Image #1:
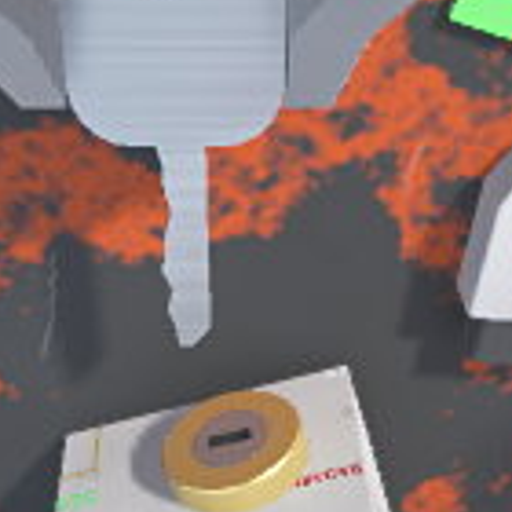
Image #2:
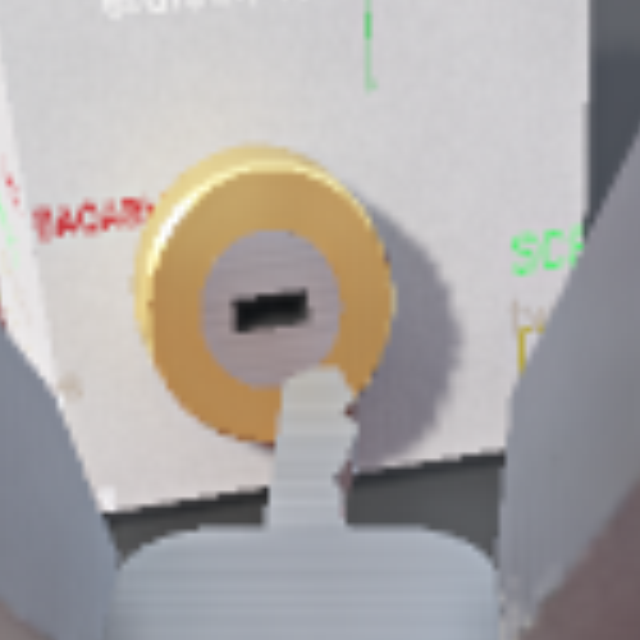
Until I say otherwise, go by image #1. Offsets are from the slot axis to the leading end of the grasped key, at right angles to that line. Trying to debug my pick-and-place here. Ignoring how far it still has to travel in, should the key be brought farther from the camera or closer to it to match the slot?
Farther
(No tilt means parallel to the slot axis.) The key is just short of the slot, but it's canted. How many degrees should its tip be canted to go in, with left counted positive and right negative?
-16°
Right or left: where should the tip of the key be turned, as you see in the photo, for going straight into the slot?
right
